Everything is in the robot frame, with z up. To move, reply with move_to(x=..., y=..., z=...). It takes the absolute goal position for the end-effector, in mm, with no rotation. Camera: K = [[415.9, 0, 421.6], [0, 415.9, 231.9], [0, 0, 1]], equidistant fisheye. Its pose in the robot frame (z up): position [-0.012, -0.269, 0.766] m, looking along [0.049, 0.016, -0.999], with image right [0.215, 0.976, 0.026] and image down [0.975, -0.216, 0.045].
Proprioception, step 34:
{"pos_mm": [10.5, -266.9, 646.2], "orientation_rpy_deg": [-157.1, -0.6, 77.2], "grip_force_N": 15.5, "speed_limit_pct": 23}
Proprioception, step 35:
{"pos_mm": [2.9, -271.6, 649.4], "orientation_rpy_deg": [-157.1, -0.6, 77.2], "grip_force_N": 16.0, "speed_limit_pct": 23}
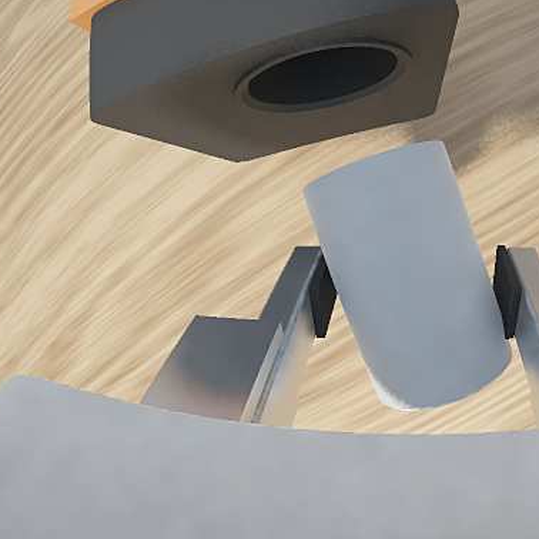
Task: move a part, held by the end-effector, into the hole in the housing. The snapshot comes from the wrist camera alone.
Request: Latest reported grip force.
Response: 16.0 N
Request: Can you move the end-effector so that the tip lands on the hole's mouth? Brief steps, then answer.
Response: Now at [2.9, -271.6, 649.4]
Move by [-25.7, -8.3, -0.6]
x: 2.9 - 25.7 = -22.8
y: -271.6 - 8.3 = -279.9
z: 649.4 - 0.6 = 648.8
Answer: move_to(x=-22.8, y=-279.9, z=648.8)
